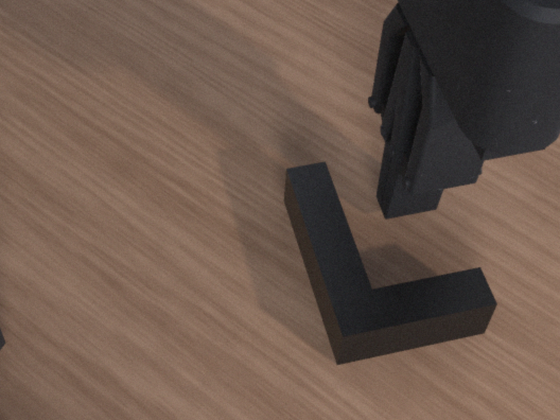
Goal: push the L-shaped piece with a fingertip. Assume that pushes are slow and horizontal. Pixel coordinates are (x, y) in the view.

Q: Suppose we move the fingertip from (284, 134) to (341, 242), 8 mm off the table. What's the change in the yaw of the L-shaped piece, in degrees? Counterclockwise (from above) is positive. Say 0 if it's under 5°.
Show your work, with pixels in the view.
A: In the view, it goes mostly down.
The center of mass is at (365, 277). Projected to the push's height, it's at (364, 282).
The push's line passes through the center of mass.
Pushing down, through the center of mass, slides it with almost no turn.
Answer: 0
